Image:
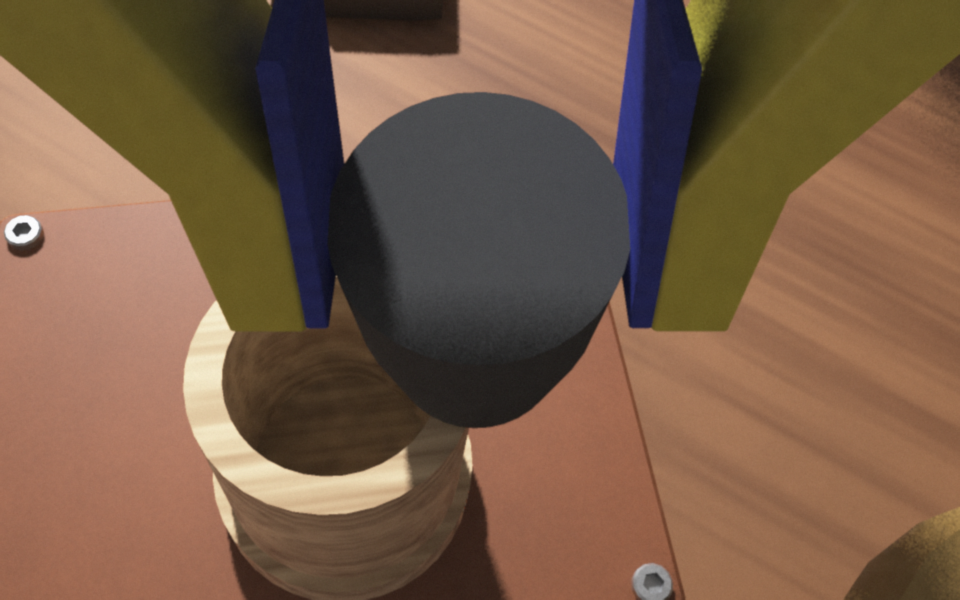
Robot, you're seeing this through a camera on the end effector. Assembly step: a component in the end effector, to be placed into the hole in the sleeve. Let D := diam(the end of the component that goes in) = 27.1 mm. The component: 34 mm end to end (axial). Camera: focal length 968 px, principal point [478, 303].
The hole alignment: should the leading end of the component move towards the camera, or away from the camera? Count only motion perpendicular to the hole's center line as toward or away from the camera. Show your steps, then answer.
Bottom at [476, 344], hole at [332, 371]
Gap along the axis ≈ 3.4 mm
Pushed straight in, it lands at [474, 356]
Its miss has a component of 19.2 px away from the camera
Scale that way ≈ 7.12 px/mm
Offset = 19.2 / 7.12 = 2.7 mm
=> Towards

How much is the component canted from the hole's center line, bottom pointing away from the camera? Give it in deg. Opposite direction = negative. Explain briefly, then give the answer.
Bottom at [476, 344]
30 mm back along its center line: [478, 240]
If it were straight, that would be at [499, 215]
The difference has a component of 24.3 px towards the camera
At about 8.6 px/mm, that's 24.3 / 8.6 = 2.8 mm
Its rear end leans asin(2.8 / 30) = 5° that way, so its bottom points away from the camera
=> 5

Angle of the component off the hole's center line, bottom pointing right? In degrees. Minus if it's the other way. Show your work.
Bottom at [476, 344]
30 mm back along its center line: [478, 240]
If it were straight, that would be at [499, 215]
The difference has a component of 21.5 px left
At about 10.1 px/mm, that's 21.5 / 10.1 = 2.1 mm
Its rear end leans asin(2.1 / 30) = 4° that way, so its bottom points right
=> 4

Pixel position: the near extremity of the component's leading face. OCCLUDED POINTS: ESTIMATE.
[476, 428]

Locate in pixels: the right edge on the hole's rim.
[440, 374]

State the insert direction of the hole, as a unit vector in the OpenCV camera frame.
[-0.08, 0.46, 0.88]

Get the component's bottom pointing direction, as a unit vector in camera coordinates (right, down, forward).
[-0.01, 0.38, 0.92]
